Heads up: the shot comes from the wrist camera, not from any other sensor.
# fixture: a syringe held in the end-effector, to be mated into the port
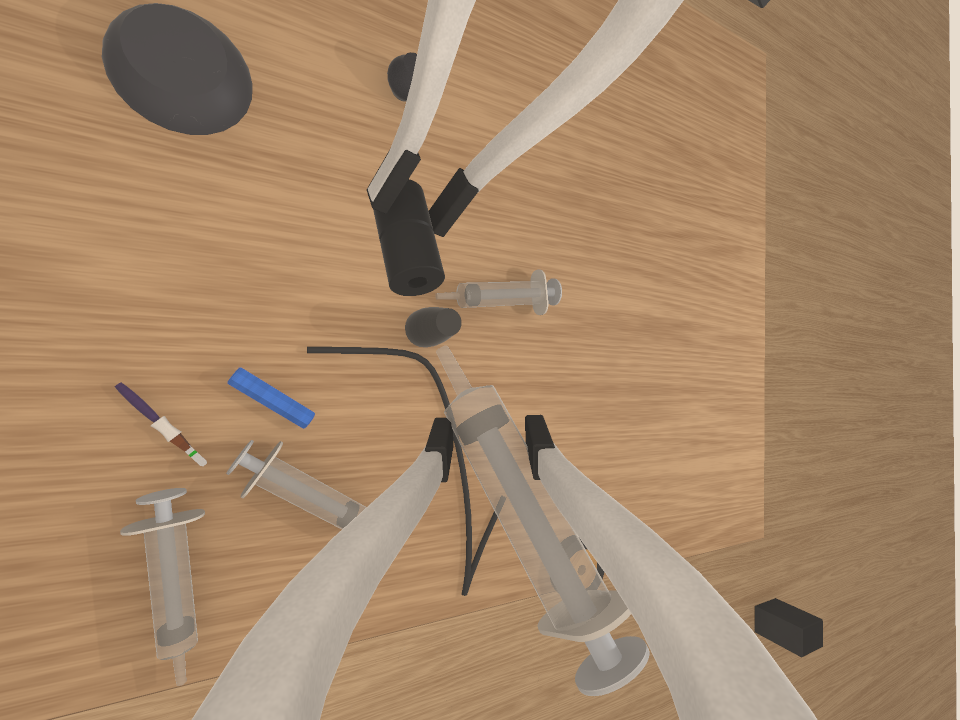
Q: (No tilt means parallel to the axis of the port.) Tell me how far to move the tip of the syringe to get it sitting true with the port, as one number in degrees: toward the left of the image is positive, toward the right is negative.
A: -14°
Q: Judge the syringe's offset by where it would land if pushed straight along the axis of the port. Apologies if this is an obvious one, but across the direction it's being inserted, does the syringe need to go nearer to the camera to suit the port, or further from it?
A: nearer
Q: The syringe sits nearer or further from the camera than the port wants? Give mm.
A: Further, 1.3 mm.
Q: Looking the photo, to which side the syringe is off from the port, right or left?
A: Right
